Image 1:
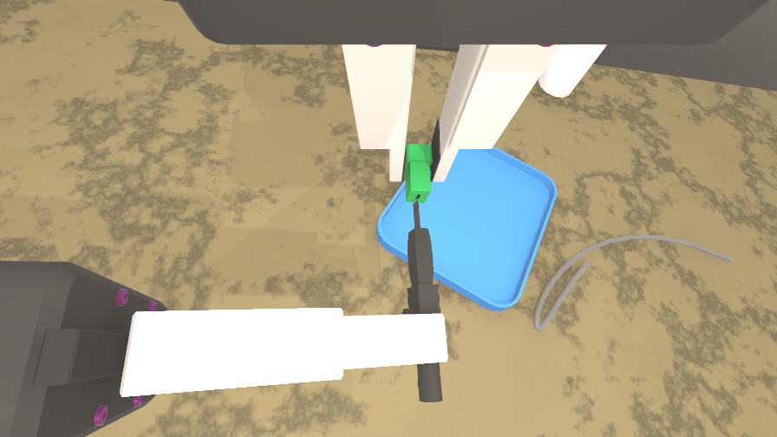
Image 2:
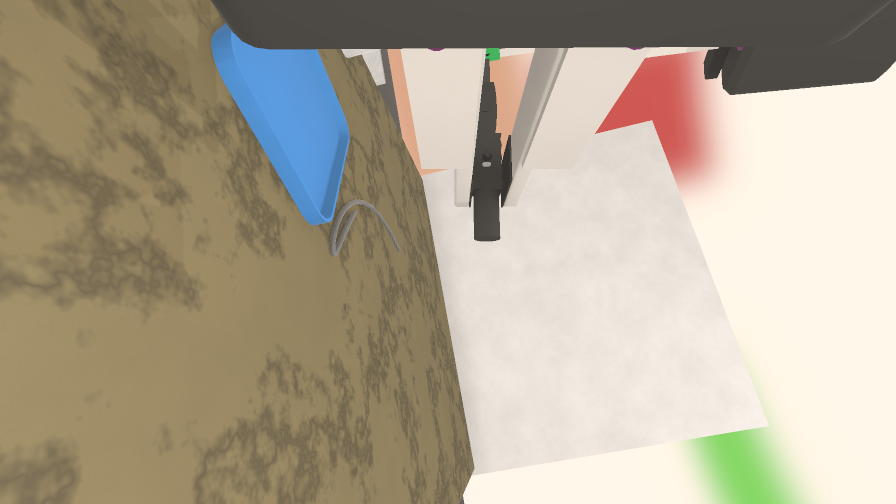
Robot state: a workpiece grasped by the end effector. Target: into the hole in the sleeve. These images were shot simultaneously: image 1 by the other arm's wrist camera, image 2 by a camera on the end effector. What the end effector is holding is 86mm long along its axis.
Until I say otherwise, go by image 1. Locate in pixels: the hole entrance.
(418, 196)
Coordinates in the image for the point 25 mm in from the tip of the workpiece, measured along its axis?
(419, 253)
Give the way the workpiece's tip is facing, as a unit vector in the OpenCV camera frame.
[-0.05, -0.95, 0.31]
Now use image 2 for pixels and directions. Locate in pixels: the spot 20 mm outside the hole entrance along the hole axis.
(485, 92)
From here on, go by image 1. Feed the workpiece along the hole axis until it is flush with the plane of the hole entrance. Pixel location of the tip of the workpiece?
(415, 196)
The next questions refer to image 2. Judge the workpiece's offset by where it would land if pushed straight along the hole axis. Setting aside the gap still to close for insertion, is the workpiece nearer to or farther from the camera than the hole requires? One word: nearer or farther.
nearer
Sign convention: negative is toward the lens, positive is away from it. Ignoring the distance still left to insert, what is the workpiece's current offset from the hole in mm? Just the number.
-1
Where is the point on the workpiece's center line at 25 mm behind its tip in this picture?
(484, 107)
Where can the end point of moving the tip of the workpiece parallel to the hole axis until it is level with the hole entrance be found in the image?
(483, 53)
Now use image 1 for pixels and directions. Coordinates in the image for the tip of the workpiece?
(415, 202)
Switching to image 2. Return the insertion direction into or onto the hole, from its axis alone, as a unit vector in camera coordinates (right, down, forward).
[-0.03, -0.96, 0.26]
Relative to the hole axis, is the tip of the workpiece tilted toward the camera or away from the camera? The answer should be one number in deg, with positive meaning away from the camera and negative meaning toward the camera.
-2
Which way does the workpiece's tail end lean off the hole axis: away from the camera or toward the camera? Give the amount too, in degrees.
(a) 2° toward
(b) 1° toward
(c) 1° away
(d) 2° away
d
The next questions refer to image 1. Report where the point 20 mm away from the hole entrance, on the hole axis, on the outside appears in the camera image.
(420, 236)
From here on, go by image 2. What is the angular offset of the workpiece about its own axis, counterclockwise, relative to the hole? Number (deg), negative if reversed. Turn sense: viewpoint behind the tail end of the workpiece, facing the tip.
-11
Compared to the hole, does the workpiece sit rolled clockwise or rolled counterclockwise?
Clockwise
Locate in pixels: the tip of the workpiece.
(483, 59)
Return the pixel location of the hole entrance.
(483, 55)
